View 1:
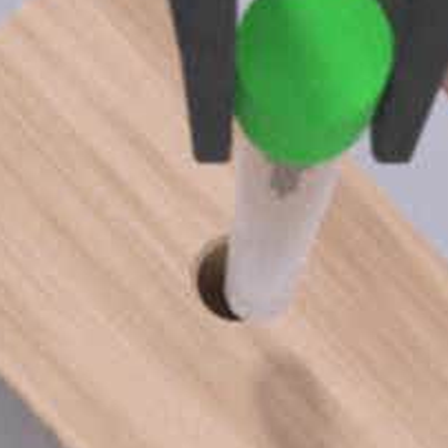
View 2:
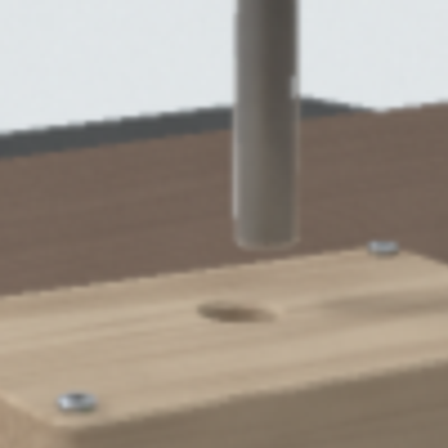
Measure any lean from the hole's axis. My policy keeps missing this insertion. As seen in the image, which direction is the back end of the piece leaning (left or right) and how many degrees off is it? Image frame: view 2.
Left, 2 degrees
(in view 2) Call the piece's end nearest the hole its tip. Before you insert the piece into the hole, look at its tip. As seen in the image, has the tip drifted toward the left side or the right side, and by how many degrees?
The right side, 2 degrees
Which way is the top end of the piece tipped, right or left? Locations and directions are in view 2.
It's tipped left.
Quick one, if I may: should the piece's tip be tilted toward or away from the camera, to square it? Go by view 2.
Toward
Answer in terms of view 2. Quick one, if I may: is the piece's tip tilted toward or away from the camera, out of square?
Away
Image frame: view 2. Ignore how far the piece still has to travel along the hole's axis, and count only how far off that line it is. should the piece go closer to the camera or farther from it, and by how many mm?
closer to the camera, 2.1 mm
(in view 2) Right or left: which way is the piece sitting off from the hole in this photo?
right
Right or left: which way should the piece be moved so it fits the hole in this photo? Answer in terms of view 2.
left
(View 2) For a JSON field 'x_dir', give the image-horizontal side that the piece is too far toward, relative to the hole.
right
